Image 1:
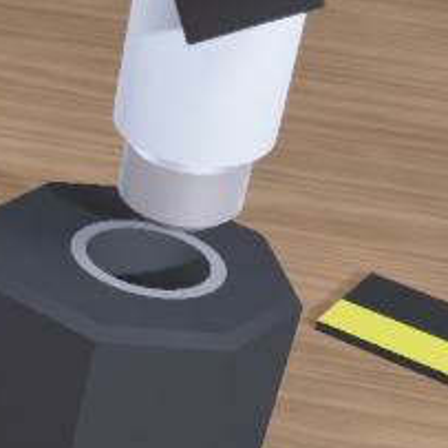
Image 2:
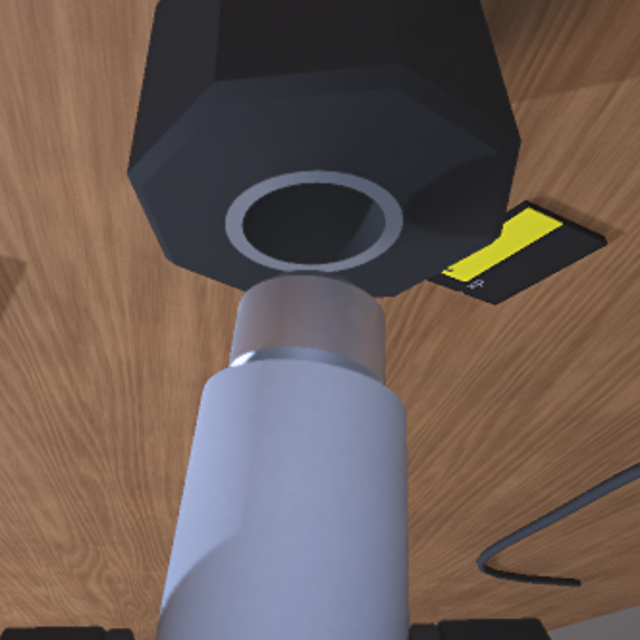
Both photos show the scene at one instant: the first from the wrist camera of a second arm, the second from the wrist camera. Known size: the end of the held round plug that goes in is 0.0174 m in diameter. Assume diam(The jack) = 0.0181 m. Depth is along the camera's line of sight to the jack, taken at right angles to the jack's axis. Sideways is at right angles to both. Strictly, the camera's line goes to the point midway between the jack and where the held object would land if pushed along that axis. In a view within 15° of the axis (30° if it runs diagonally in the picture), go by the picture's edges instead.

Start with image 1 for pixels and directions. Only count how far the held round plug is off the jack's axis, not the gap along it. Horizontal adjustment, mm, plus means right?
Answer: -2.3 mm
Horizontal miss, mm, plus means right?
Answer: 2.3 mm
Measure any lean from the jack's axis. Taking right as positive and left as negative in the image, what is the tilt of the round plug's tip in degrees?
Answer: 2°
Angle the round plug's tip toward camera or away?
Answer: toward
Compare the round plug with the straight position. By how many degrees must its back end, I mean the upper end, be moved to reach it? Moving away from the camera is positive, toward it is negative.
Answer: +7°
